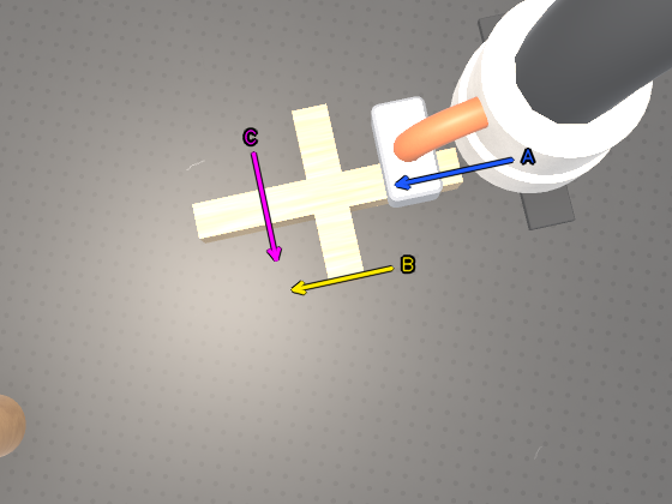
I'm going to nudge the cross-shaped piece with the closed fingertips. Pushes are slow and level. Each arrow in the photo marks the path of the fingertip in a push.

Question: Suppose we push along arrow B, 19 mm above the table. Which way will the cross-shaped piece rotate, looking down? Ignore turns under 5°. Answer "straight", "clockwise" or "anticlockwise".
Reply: clockwise
